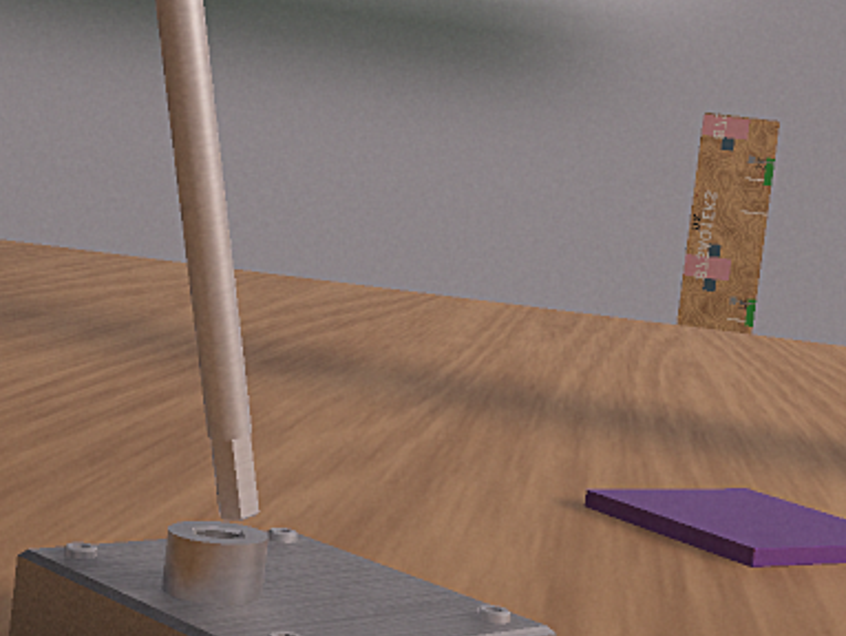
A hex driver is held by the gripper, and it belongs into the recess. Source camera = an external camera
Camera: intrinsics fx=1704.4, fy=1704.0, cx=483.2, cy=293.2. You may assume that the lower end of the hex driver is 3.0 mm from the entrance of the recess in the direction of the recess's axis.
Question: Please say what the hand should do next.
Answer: Swing the hex driver's tail end 12 degrees to the right and 10 degrees away from the viewer, pivoting on its tip. Shift the hex driver 2 mm to the left and 3 mm away from the viewer. Then slide it straight in.
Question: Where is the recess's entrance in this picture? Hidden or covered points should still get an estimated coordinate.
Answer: [218, 532]
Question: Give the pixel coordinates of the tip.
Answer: [239, 514]
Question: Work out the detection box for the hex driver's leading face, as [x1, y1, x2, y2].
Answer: [219, 506, 259, 521]
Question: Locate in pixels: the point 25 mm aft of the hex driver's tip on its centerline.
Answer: [215, 307]
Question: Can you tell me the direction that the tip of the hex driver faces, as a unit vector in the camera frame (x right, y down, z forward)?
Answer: [0.07, 0.97, 0.25]
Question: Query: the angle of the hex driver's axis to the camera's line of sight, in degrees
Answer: 69
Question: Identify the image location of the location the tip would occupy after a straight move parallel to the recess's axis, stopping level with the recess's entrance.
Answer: [236, 539]
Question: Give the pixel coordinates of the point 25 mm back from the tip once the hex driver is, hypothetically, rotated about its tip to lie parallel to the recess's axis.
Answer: [263, 301]
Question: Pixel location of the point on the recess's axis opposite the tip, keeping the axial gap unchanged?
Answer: [221, 507]
